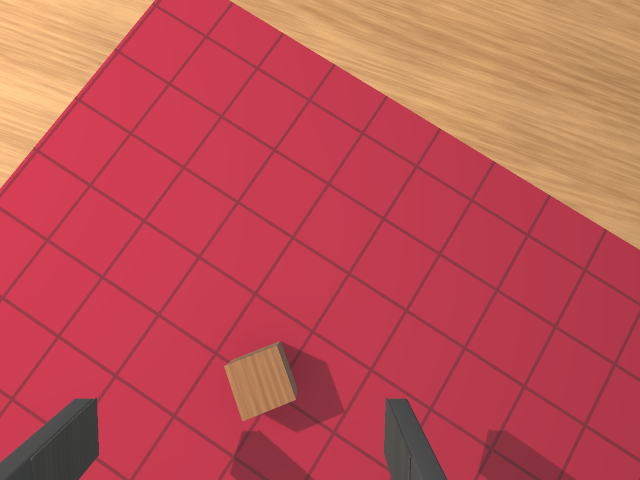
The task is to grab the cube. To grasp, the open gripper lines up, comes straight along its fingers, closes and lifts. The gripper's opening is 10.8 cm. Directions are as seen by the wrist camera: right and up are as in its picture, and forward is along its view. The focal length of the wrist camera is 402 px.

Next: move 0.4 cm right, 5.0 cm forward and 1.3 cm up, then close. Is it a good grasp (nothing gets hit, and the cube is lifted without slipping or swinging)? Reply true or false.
true

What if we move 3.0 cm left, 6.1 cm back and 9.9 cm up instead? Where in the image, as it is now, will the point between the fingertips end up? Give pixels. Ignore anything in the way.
(60, 113)

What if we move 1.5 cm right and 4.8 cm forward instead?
(291, 381)
